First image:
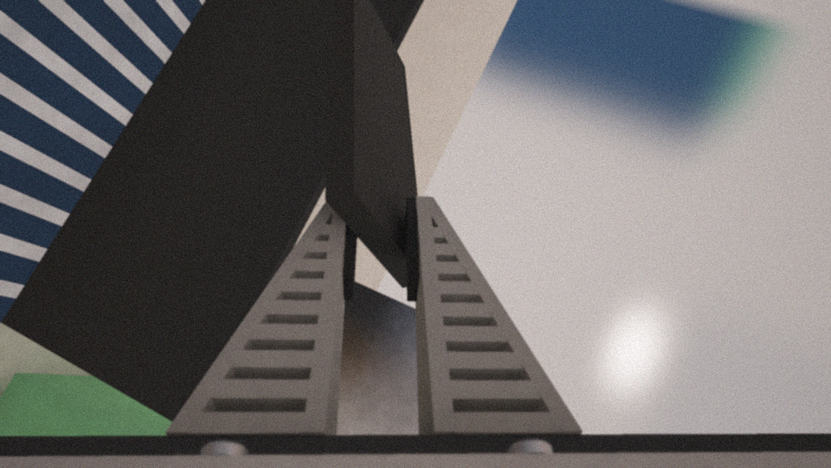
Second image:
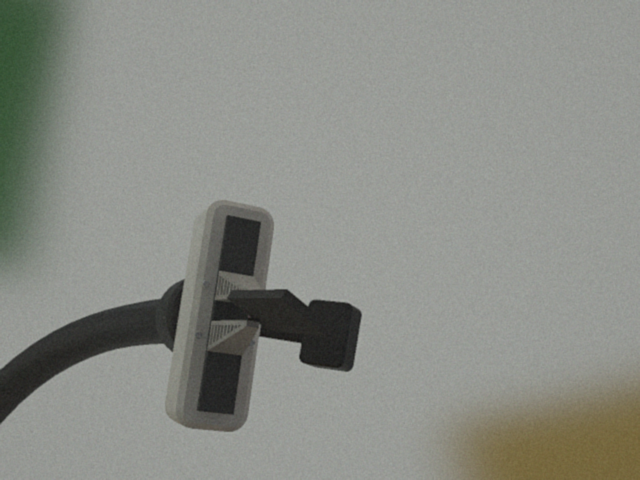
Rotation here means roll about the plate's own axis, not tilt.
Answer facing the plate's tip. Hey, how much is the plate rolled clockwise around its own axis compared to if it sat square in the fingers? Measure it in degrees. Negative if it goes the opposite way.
27
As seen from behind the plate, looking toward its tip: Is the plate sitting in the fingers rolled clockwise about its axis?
No
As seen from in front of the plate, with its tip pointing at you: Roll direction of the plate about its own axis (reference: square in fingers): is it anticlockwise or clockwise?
Clockwise
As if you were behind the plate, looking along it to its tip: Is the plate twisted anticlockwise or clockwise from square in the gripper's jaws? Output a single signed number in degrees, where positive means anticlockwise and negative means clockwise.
27
